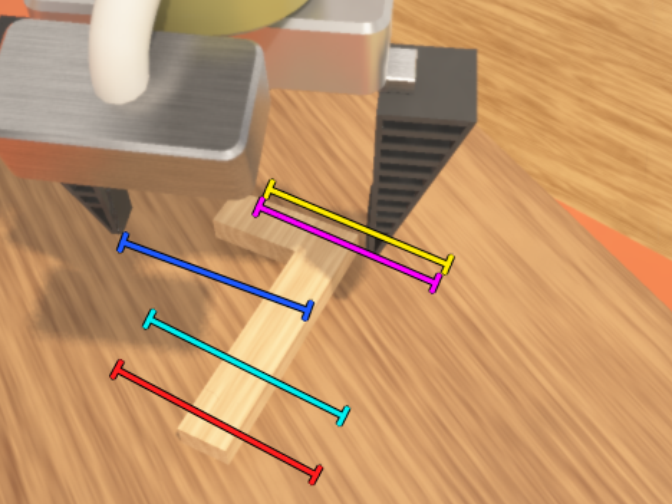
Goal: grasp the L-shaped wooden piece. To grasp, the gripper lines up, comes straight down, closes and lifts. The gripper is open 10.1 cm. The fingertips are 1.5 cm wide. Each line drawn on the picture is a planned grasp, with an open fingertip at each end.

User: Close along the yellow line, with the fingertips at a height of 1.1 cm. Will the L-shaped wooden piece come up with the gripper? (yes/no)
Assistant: no
